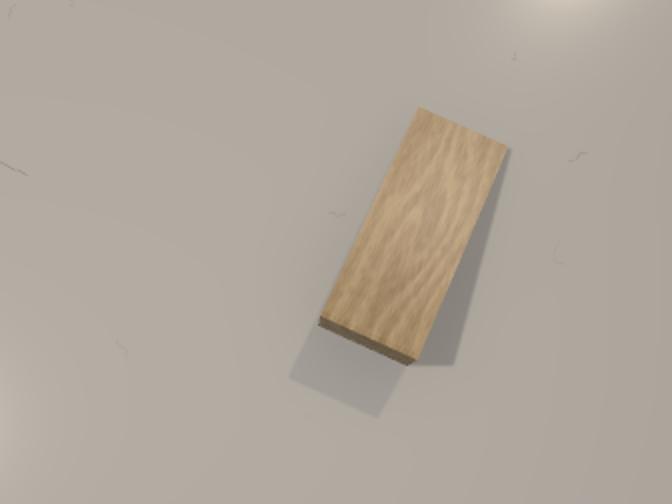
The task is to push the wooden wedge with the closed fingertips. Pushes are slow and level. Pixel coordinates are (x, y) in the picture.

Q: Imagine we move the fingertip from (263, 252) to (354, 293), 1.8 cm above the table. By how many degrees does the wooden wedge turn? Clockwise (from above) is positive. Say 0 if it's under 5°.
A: -19
